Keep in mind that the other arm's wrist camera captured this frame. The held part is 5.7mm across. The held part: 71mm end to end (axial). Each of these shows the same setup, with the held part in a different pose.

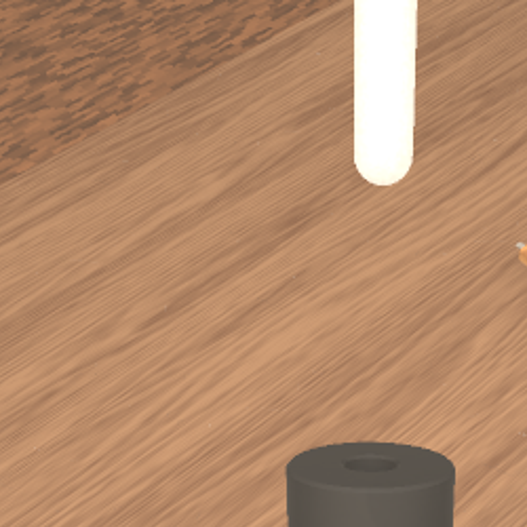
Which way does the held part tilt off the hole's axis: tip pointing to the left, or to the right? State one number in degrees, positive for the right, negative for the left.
0
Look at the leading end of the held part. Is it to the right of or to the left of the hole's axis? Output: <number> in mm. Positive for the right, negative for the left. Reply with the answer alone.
1.0
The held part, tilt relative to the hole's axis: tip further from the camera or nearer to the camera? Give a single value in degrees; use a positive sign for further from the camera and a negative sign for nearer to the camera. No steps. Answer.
0
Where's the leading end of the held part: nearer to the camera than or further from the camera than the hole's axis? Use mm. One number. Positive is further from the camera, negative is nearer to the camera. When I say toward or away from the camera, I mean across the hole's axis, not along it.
-0.7
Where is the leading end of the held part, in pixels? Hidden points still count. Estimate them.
(382, 185)

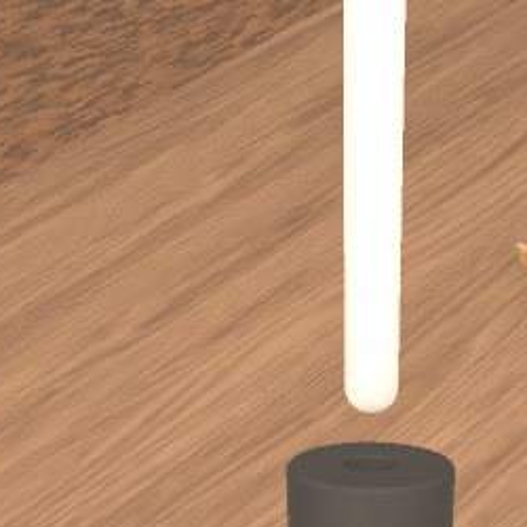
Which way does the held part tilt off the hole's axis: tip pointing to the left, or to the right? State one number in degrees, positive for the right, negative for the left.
0
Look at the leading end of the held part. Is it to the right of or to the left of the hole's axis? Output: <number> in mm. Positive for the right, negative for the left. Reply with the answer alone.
0.0
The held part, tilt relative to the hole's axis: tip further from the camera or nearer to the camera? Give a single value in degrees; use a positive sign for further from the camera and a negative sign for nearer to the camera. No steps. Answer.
0
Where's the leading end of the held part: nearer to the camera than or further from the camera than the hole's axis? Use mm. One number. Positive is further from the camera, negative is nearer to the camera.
0.0
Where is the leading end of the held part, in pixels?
(371, 411)

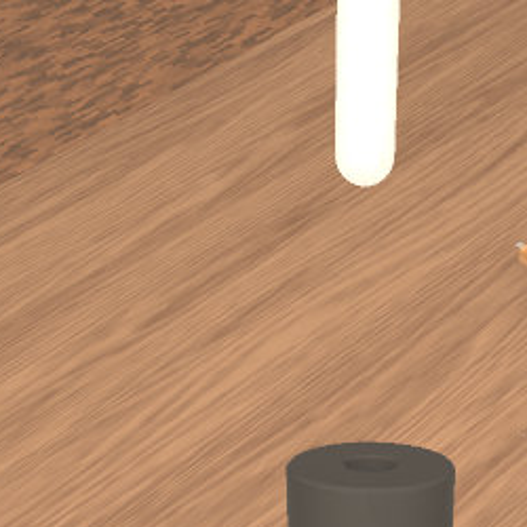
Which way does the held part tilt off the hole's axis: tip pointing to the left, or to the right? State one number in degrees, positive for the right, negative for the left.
-1
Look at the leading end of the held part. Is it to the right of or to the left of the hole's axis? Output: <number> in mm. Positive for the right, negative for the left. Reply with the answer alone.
-0.9
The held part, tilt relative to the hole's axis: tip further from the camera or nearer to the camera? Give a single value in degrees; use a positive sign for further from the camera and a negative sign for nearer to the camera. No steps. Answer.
-2
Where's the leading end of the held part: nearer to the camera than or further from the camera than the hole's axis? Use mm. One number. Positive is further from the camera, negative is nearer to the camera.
-1.3
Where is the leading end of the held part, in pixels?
(364, 185)

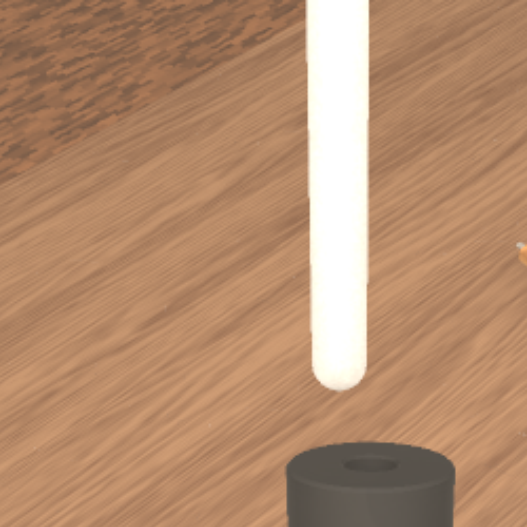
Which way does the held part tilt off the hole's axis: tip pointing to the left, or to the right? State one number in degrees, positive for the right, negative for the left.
0
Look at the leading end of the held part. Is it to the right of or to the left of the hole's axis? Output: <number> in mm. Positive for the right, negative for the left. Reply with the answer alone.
-3.4
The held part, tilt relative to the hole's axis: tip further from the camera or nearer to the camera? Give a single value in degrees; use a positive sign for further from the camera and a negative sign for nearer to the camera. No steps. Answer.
0
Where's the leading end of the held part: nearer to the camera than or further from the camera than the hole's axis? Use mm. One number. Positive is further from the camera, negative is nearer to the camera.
-0.9
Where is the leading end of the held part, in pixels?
(339, 389)
